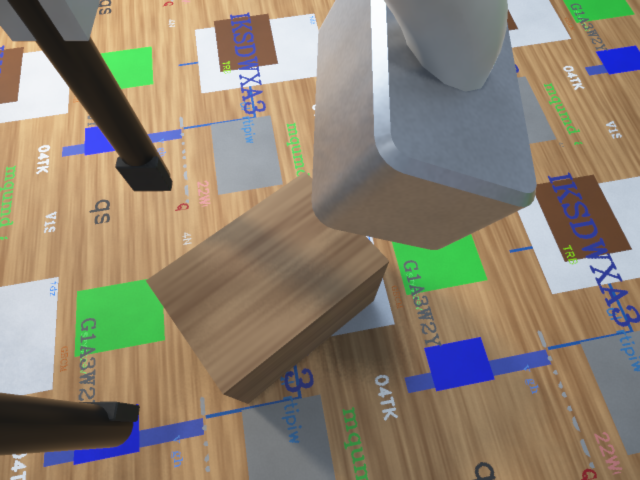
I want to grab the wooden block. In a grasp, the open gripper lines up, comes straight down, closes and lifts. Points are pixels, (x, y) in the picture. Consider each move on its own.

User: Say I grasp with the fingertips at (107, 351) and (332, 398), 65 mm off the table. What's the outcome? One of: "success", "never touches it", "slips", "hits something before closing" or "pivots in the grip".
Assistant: never touches it

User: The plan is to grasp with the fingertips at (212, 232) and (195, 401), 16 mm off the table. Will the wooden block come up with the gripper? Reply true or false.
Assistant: false

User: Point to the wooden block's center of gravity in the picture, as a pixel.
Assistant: (275, 292)
